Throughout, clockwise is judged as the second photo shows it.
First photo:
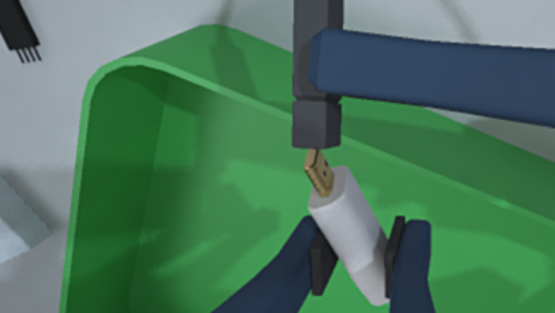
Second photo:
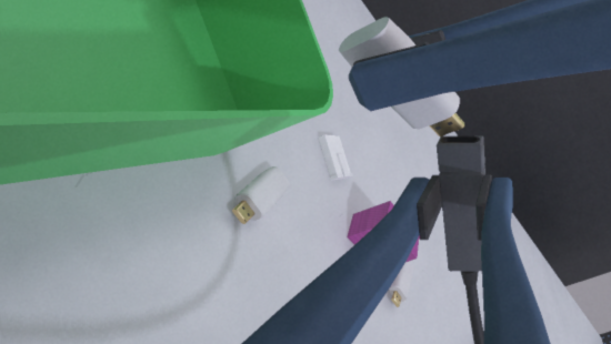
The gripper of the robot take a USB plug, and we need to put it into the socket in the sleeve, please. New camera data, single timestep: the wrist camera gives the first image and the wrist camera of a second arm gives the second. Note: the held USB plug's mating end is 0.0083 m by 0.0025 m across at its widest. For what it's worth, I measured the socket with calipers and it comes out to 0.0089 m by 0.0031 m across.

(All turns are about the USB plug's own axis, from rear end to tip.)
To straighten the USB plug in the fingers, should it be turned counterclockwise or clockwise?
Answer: Counterclockwise
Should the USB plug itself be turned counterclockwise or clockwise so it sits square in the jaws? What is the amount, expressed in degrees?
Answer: Counterclockwise, 9°
